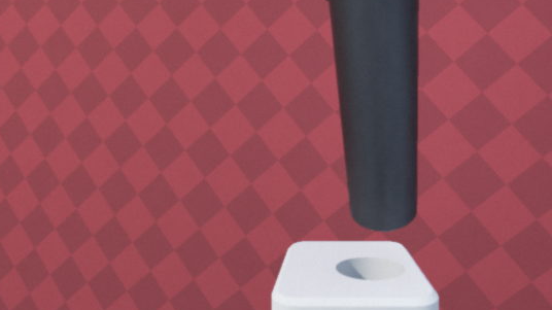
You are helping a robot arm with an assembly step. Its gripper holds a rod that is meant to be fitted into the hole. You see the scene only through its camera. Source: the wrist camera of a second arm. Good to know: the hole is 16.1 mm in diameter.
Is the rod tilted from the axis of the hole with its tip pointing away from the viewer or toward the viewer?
away
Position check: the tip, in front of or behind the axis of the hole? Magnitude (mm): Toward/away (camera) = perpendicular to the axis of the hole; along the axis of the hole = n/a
3.4 mm in front
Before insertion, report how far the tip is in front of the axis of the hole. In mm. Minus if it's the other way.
3.4
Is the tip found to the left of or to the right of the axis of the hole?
right
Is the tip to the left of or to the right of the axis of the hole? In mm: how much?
3.0 mm right
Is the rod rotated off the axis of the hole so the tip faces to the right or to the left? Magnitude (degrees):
3 deg right
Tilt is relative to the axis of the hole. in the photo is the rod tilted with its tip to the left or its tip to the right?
right
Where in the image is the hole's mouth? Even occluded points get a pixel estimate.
(370, 267)
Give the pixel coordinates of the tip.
(383, 212)
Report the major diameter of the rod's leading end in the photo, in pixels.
56
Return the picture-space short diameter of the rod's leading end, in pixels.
36
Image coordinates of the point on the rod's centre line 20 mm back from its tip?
(379, 133)
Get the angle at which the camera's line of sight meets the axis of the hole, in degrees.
72
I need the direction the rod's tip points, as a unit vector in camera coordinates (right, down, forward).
[0.11, 0.86, 0.49]
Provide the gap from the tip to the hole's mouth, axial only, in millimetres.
13.6
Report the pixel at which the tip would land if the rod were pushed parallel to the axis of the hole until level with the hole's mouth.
(383, 273)
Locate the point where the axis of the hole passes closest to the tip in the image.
(370, 209)
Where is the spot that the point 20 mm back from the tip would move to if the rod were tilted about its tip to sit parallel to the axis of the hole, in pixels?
(383, 122)
